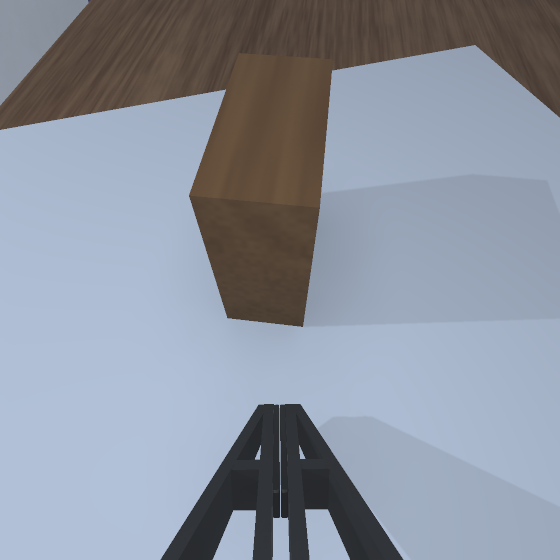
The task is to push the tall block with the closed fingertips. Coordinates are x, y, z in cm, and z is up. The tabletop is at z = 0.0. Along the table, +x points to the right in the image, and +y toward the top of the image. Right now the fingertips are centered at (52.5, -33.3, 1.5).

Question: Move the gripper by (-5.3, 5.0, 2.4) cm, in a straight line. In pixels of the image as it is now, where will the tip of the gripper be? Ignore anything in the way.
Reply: (118, 238)

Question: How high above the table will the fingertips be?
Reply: 3.9 cm

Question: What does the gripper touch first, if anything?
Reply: Nothing
